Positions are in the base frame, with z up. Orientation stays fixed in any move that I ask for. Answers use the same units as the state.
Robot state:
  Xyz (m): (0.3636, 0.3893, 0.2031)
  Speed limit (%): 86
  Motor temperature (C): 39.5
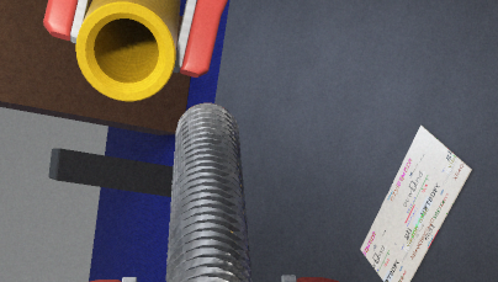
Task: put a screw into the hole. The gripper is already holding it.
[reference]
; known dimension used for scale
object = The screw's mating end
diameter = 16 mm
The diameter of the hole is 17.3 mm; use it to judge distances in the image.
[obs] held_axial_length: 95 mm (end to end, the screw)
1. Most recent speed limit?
86%

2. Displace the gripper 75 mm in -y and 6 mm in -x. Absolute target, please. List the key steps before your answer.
Now at (0.3636, 0.3893, 0.2031)
Move by (-0.0060, -0.0750, 0.0000)
x: 0.3636 - 0.0060 = 0.3576
y: 0.3893 - 0.0750 = 0.3143
z: 0.2031 + 0.0000 = 0.2031
Final answer: (0.3576, 0.3143, 0.2031)
